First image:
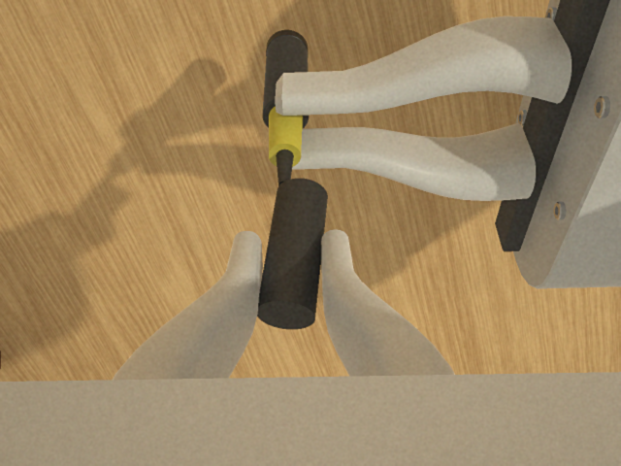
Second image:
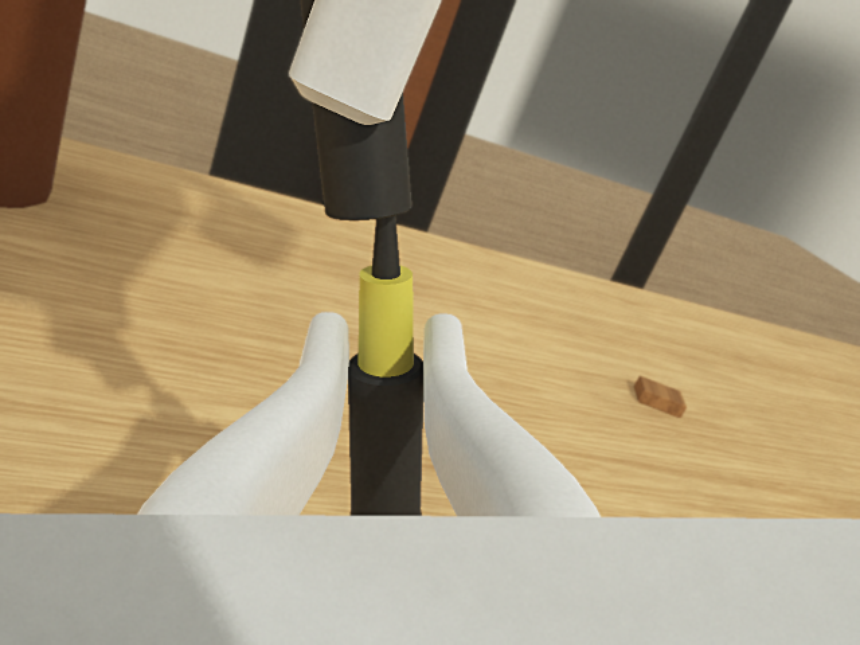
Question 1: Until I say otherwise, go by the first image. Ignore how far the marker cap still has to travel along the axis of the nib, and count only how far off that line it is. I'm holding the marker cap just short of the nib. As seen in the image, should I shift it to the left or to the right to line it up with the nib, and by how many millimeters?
To the left, 4.6 mm
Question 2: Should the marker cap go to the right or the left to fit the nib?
It should go to the left.
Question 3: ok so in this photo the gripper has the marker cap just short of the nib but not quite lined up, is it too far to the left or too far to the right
too far to the right
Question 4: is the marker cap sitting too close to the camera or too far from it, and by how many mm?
too far from the camera, 2.1 mm
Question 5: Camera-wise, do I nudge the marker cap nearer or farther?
nearer
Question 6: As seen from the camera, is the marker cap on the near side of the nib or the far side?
far
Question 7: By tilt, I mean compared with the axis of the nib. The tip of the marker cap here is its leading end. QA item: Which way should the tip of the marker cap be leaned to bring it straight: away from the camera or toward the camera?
The tip should be leaned 6° away from the camera.
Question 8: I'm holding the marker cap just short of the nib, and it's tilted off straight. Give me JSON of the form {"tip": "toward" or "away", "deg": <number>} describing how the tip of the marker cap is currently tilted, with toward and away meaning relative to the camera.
{"tip": "toward", "deg": 6}
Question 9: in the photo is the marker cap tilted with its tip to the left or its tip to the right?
right
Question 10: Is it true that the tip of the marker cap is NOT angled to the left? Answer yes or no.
yes
